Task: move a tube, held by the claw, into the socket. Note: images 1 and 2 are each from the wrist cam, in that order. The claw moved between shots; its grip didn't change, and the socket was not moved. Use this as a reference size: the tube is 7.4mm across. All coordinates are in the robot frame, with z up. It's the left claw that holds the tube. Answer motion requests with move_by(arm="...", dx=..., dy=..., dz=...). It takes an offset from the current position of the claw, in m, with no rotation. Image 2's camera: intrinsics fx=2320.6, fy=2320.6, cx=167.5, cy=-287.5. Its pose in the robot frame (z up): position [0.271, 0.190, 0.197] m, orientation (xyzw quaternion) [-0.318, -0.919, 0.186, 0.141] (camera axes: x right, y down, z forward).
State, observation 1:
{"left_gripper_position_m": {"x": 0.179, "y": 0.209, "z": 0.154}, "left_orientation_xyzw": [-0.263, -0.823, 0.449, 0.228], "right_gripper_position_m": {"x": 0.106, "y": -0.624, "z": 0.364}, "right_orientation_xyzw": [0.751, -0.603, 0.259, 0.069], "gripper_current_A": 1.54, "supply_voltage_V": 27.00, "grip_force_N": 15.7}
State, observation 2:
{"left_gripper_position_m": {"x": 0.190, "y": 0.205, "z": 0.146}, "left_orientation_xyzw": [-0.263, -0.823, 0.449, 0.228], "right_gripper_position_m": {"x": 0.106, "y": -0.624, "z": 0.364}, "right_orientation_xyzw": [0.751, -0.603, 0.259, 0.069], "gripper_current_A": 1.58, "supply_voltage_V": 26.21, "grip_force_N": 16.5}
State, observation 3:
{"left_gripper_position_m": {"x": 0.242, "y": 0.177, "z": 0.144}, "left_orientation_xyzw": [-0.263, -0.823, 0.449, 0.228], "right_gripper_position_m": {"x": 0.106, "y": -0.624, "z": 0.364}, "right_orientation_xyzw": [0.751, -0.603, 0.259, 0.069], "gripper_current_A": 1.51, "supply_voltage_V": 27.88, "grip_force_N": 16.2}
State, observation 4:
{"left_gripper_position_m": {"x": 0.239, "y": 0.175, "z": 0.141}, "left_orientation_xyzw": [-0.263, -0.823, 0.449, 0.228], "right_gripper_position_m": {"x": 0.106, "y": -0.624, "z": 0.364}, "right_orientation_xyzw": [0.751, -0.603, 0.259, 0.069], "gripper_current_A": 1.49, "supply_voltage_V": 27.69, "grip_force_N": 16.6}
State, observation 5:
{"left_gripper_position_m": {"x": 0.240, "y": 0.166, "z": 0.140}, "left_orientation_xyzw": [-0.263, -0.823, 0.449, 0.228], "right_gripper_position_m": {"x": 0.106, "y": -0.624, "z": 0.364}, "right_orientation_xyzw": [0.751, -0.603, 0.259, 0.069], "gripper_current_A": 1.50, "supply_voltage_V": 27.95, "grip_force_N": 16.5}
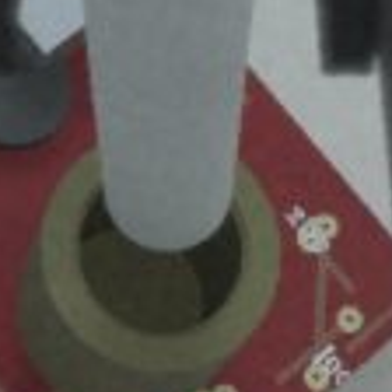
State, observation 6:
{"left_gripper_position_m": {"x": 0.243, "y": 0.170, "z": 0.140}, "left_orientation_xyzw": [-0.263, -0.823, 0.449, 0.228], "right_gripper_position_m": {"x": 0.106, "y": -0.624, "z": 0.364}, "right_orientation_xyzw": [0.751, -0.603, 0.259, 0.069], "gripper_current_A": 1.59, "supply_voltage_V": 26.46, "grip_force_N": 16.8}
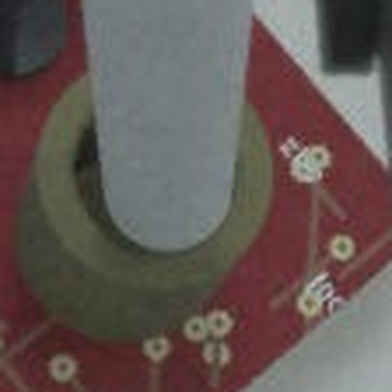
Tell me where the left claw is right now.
{"x": 0.243, "y": 0.170, "z": 0.140}
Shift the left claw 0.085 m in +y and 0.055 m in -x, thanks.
move_by(arm="left", dx=-0.055, dy=0.085, dz=0.000)
